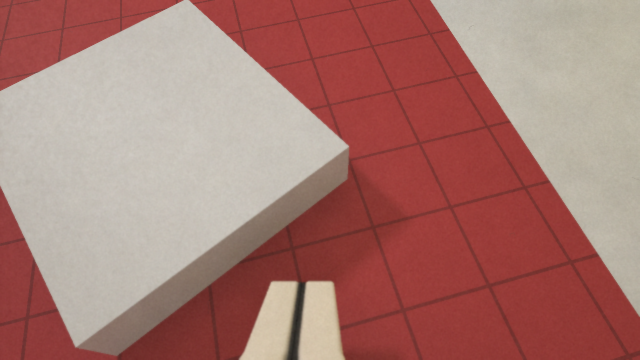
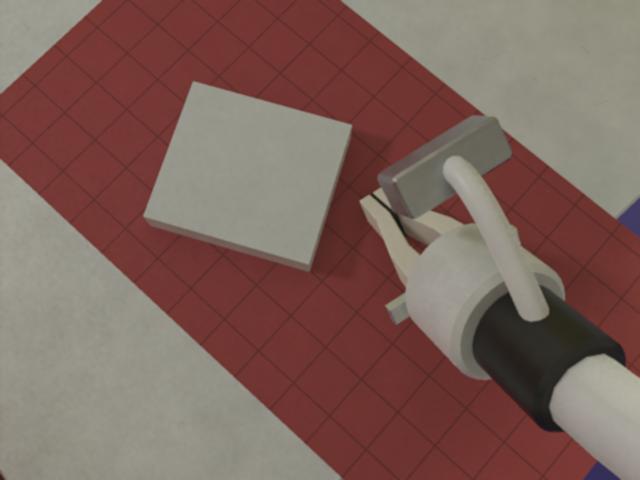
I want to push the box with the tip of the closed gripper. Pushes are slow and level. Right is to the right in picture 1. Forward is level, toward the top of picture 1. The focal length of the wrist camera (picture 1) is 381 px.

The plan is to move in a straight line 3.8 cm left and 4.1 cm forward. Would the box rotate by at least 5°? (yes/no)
no

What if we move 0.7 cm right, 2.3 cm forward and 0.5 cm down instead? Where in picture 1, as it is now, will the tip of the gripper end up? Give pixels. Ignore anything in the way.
(324, 244)

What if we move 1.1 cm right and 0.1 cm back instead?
(337, 310)

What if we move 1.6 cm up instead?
(298, 296)

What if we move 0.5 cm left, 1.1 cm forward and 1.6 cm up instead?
(281, 260)

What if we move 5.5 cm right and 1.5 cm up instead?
(497, 295)
